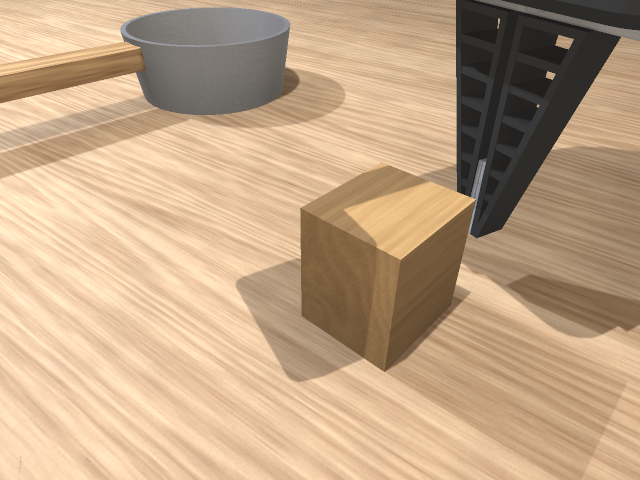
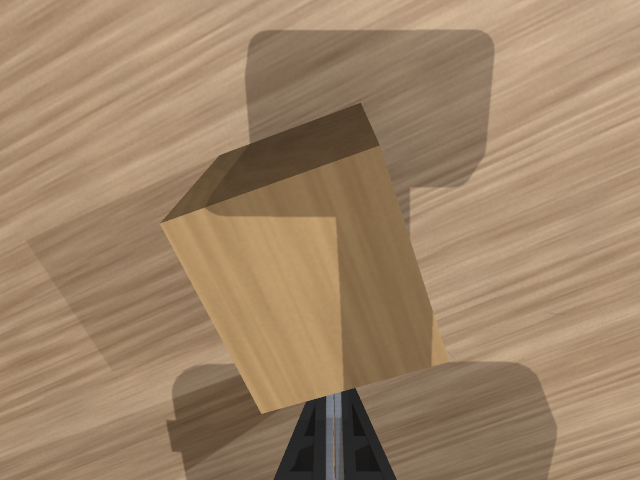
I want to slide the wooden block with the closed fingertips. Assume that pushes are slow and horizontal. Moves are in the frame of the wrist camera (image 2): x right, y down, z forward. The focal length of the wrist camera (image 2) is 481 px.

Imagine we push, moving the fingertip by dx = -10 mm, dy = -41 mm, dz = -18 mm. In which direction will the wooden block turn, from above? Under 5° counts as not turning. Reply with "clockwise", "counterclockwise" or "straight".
clockwise
